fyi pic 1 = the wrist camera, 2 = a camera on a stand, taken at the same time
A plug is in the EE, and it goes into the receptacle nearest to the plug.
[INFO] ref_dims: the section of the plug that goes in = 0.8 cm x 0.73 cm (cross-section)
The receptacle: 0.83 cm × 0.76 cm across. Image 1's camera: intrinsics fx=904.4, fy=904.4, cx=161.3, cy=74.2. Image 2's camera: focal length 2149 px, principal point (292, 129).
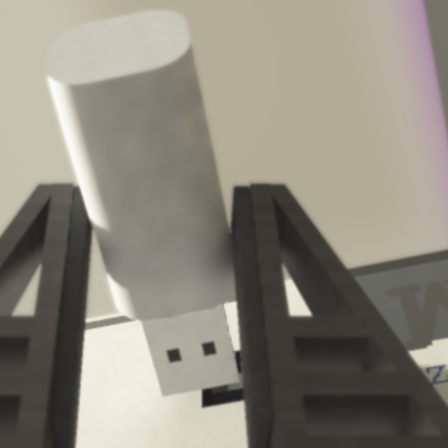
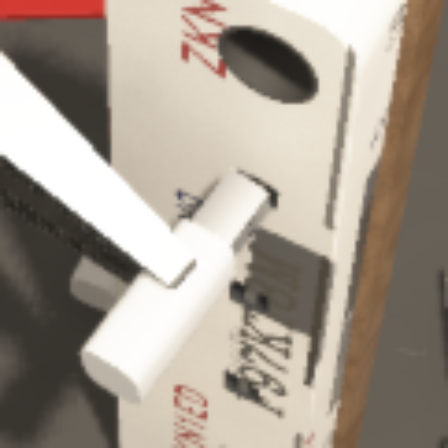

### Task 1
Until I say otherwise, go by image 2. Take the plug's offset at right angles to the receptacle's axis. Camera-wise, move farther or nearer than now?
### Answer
Farther
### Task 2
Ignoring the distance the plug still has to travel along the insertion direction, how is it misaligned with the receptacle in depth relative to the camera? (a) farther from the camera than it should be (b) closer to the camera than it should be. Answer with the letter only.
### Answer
b
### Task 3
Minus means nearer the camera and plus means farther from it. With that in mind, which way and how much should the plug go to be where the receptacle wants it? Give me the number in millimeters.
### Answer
+3.8 mm
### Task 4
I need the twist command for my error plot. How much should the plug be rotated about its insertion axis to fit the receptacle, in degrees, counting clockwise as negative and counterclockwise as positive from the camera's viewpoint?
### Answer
-5°
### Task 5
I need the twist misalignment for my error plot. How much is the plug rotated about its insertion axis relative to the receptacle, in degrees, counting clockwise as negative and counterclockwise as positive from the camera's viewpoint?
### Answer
5°
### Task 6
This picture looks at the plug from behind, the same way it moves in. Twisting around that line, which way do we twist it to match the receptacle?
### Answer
Clockwise.
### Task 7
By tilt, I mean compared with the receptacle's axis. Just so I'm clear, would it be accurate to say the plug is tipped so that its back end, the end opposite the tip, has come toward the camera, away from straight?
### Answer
No
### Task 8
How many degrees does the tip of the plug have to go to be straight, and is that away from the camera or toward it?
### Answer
5°, away from the camera
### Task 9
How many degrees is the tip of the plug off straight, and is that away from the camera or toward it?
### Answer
5°, toward the camera
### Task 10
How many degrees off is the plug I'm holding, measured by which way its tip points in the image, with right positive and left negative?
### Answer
5°
